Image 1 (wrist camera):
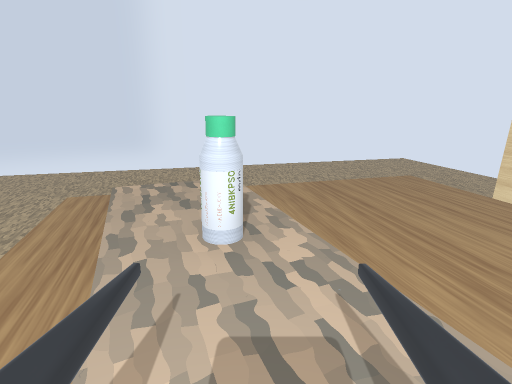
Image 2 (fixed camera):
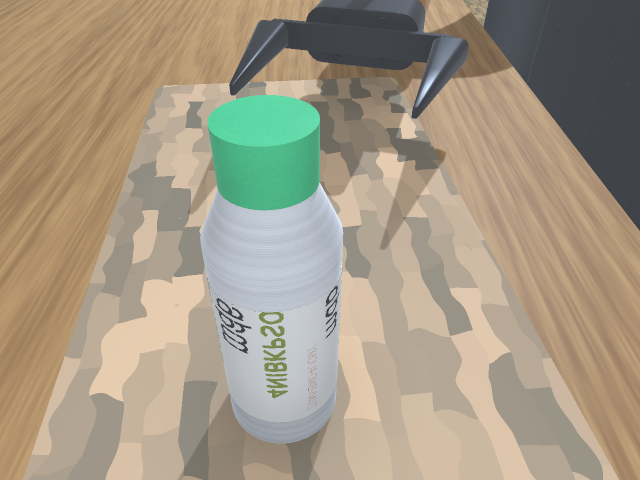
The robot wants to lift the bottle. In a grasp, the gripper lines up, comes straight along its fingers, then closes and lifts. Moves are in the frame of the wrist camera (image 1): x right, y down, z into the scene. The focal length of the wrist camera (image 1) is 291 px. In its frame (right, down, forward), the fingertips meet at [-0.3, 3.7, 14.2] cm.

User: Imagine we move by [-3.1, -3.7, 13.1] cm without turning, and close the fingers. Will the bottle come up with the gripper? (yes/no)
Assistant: no
